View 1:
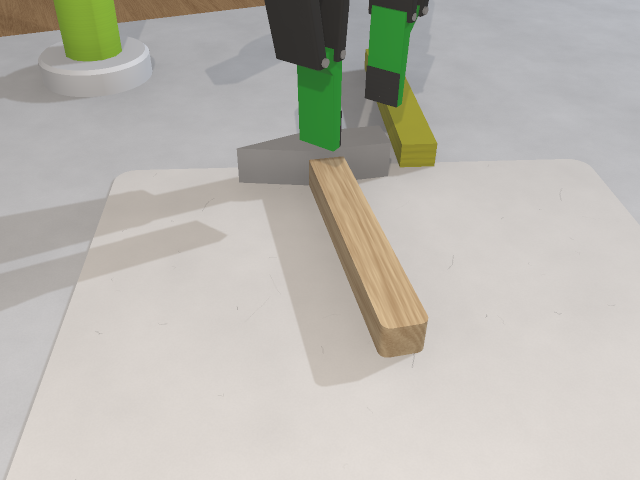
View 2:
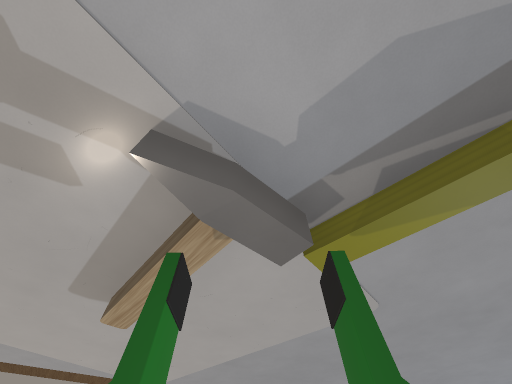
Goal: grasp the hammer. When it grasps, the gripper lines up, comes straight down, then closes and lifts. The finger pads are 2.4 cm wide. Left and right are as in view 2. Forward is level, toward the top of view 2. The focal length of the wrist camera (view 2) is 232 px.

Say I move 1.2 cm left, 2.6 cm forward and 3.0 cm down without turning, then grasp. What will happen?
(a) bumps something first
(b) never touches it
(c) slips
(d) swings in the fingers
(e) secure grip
e
